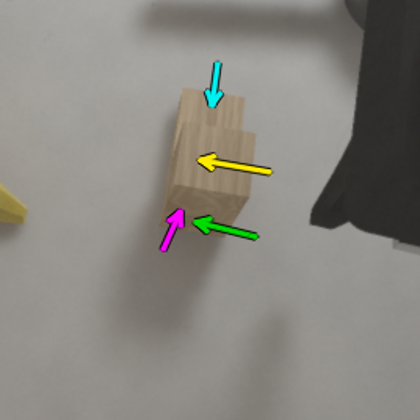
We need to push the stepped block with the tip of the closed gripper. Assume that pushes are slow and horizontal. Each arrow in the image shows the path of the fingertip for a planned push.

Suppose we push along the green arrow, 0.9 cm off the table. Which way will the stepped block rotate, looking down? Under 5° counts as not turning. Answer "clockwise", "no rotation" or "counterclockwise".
clockwise
